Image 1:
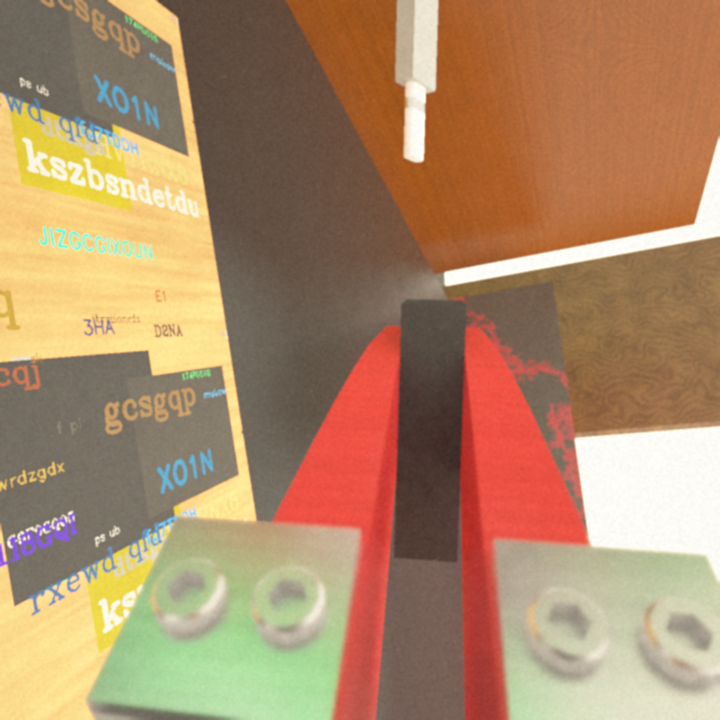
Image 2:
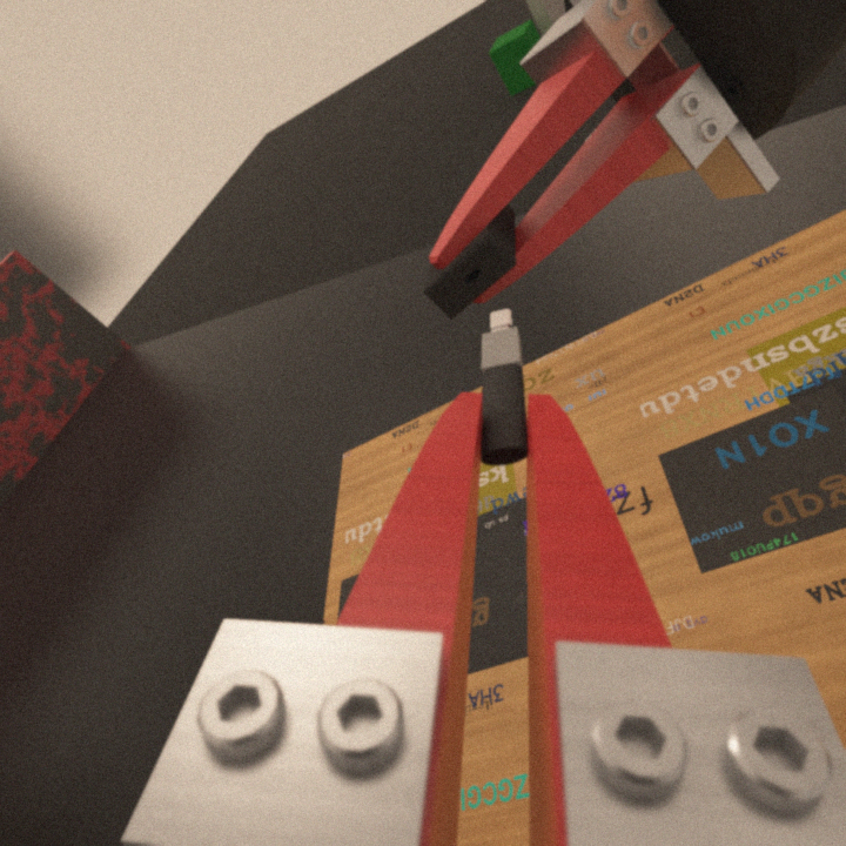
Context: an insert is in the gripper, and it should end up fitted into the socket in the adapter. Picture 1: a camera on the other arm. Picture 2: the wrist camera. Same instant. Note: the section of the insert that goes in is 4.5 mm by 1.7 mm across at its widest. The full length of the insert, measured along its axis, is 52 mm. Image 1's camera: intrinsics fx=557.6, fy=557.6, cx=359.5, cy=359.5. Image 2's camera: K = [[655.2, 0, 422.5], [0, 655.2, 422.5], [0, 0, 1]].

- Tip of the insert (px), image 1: (413, 159)
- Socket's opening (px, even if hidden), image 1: (433, 301)
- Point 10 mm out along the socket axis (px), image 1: (435, 244)
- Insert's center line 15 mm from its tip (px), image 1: (416, 64)
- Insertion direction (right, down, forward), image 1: [-0.02, 1.00, 0.07]
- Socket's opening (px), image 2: (472, 276)
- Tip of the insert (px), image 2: (500, 313)
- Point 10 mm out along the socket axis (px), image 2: (471, 293)
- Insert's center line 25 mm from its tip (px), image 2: (502, 369)
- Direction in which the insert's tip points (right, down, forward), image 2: [0.09, -0.55, 0.83]
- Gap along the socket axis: 23.2 mm
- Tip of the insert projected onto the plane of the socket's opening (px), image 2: (501, 272)
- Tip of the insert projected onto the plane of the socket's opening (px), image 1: (409, 299)
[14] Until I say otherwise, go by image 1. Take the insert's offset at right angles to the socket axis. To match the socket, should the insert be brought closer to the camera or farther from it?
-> Farther
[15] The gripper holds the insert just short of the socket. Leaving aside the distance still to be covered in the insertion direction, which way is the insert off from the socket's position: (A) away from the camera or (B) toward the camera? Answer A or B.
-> B
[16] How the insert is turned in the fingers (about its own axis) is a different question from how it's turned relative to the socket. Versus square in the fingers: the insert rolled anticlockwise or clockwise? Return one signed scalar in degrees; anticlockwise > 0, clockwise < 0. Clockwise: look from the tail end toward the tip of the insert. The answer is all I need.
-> 13
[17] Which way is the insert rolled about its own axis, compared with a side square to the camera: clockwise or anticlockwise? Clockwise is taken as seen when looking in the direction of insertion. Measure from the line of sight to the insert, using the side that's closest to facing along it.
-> Clockwise
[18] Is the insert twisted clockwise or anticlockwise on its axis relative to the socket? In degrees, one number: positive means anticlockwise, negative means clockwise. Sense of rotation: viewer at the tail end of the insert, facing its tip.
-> -29
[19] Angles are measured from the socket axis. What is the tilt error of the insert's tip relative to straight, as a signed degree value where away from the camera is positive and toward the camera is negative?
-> +2°
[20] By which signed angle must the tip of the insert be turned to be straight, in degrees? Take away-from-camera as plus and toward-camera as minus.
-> -2°
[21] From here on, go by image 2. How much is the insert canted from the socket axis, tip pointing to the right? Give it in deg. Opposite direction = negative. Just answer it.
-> -1
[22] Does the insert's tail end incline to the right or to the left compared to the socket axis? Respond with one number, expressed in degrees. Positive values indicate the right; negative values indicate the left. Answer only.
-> 1
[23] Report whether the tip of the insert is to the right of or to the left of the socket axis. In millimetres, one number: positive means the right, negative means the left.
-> 7.0
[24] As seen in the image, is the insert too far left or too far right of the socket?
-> Too far right
